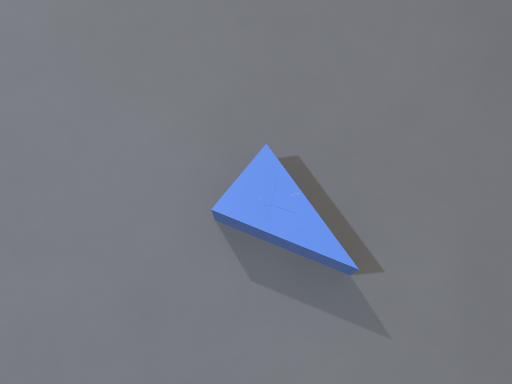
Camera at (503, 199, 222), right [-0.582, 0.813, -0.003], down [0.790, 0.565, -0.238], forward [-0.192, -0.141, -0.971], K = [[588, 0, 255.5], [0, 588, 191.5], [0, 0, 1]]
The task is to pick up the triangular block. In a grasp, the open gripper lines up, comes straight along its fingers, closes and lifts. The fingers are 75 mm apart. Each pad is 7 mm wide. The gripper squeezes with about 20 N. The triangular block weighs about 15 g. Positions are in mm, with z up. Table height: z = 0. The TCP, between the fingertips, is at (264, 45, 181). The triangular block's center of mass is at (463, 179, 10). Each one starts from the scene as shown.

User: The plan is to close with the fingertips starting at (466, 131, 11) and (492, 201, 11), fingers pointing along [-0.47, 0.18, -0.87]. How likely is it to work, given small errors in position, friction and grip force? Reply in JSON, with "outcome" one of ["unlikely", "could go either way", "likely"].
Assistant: {"outcome": "could go either way"}

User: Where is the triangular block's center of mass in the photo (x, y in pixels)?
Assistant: (277, 212)

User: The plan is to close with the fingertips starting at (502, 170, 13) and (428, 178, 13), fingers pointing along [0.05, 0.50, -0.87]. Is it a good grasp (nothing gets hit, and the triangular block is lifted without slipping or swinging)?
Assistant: Yes

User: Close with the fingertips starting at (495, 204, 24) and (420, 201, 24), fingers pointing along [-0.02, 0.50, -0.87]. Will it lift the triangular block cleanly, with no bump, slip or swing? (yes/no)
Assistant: no

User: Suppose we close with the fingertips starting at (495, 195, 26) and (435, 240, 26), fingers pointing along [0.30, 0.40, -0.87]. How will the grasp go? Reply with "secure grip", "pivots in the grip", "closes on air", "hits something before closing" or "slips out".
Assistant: closes on air

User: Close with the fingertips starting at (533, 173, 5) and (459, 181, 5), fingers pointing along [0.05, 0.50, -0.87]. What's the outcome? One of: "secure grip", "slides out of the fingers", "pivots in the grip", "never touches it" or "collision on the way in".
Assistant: collision on the way in

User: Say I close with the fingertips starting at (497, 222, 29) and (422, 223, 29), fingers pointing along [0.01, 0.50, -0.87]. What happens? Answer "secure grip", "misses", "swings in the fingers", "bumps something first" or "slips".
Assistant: misses

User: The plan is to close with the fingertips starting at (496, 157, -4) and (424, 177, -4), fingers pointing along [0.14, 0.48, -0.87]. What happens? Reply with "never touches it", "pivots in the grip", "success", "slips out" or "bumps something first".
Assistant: bumps something first
